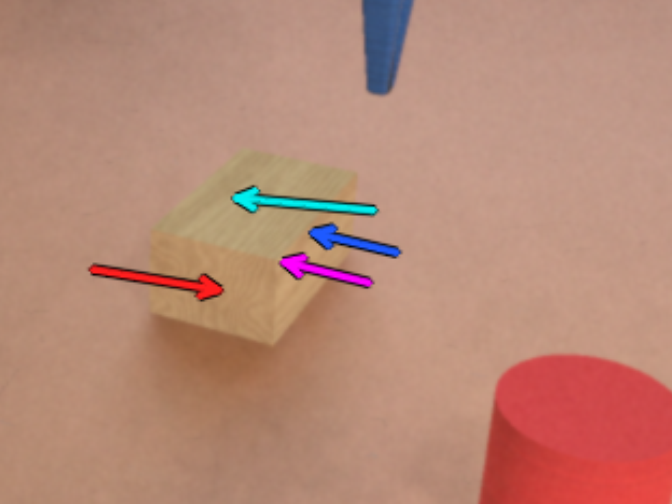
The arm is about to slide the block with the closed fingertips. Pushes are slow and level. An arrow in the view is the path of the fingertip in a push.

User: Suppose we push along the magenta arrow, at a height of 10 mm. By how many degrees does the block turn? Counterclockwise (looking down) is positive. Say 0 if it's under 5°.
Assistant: 0

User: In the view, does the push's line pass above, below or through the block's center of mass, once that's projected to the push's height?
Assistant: Through it

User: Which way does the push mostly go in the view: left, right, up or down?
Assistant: left

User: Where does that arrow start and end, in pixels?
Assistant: From [368, 282] to [285, 262]
